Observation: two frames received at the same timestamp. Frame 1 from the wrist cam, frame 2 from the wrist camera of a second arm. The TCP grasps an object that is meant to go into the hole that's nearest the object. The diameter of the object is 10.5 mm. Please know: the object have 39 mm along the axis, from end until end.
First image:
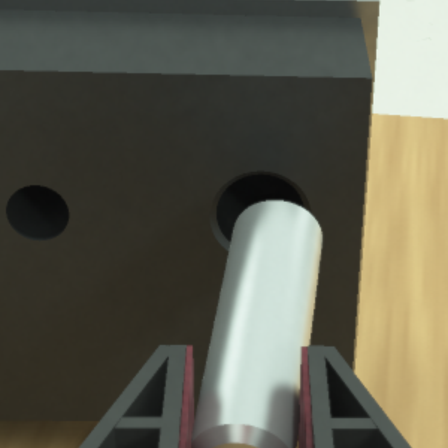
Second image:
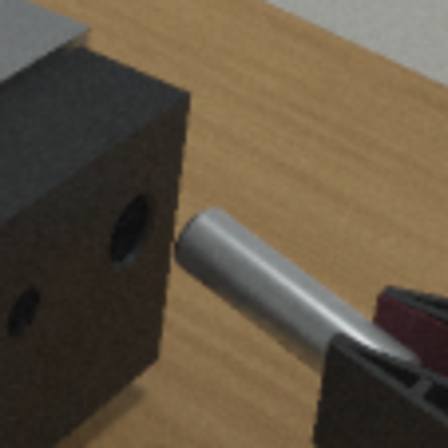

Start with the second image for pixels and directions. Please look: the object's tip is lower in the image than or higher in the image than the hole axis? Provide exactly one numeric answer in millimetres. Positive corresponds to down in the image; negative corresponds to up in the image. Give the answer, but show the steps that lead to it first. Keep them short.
Tip at (192,232), hole at (132,230)
Gap along the axis ≈ 8.9 mm
Pushed straight in, it lands at (142,208)
Its miss has a component of 24.3 px up in the image
Scale that way ≈ 6.63 px/mm
Offset = 24.3 / 6.63 = 3.7 mm
=> -3.7

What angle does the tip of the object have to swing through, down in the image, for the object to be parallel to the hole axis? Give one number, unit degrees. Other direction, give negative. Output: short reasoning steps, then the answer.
Tip at (192,232)
20 mm back along its center line: (298,312)
If it were straight, that would be at (311,288)
The difference has a component of 27.7 px down in the image
At about 7.01 px/mm, that's 27.7 / 7.01 = 4.0 mm
Its tail end leans asin(4.0 / 20) = 12° that way, so its tip points up in the image
=> 12

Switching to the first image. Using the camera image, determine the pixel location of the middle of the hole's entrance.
(260,217)

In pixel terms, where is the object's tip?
(278,230)

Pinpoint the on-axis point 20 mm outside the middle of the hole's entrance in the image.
(261,300)

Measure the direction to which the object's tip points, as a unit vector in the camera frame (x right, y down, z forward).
[0.09, -0.65, 0.75]

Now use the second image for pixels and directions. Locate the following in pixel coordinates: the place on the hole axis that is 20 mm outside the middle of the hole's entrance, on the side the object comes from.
(247,286)

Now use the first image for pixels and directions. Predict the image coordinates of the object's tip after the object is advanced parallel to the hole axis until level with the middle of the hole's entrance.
(277,195)
